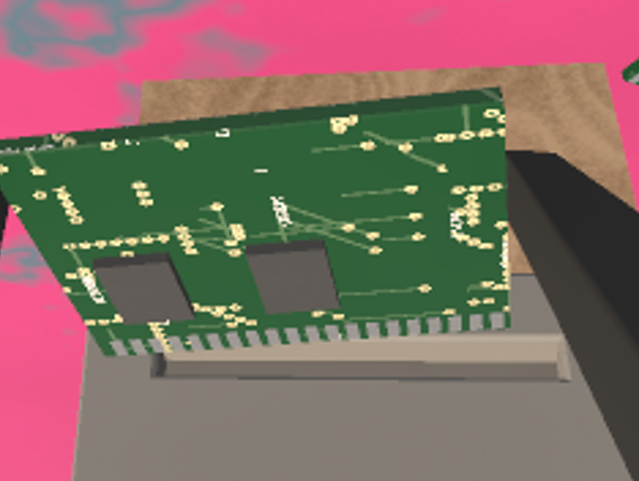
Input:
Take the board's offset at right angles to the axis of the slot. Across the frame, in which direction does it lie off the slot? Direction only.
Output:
left
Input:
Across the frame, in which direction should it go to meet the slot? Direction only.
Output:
right
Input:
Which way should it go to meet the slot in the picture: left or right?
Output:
Right
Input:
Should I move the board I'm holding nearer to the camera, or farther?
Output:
I should move it farther.
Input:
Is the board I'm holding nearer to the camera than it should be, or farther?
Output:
It's nearer than it should be.
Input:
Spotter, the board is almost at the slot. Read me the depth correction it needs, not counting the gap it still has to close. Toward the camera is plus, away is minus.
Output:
-1.0 mm
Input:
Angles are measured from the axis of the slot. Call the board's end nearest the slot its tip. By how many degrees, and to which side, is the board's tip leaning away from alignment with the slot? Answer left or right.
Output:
2 degrees, right
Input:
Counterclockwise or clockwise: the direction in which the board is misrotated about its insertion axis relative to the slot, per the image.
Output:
counterclockwise
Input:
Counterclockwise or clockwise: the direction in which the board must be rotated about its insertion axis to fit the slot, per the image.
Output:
clockwise
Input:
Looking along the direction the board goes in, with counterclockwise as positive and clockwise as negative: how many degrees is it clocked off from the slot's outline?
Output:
3°
